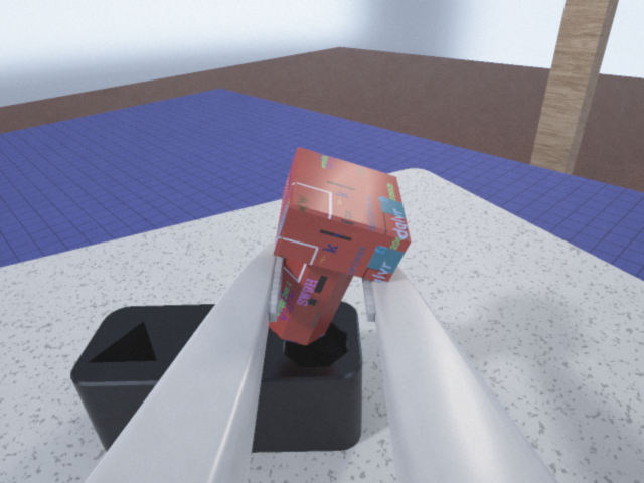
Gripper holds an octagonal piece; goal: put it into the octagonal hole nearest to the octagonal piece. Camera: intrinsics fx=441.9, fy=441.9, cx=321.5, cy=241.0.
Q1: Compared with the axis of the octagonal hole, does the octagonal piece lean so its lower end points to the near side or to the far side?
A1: Far side
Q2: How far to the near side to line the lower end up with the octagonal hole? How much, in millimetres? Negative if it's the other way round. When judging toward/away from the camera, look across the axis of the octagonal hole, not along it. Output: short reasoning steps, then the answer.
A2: Lower end at [295, 318], octagonal hole at [315, 342]
Gap along the axis ≈ 15.7 mm
Pushed straight in, it lands at [298, 345]
Its miss has a component of 1.4 px to the near side
Scale that way ≈ 1.61 px/mm
Offset = 1.4 / 1.61 = 0.9 mm
=> -0.9
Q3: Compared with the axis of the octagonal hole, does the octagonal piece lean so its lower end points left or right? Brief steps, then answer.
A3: Lower end at [295, 318]
50 mm back along its center line: [334, 227]
If it were straight, that would be at [286, 213]
The difference has a component of 46.3 px right
At about 2.77 px/mm, that's 46.3 / 2.77 = 16.7 mm
Its top leans asin(16.7 / 50) = 20° that way, so its lower end points left
=> Left
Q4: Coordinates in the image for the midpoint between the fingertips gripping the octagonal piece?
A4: [321, 245]
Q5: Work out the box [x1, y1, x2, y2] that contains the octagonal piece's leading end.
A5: [264, 294, 324, 344]
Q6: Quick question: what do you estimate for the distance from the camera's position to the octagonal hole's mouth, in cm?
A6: 20.1 cm
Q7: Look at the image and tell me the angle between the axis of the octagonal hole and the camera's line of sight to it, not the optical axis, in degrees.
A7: 46
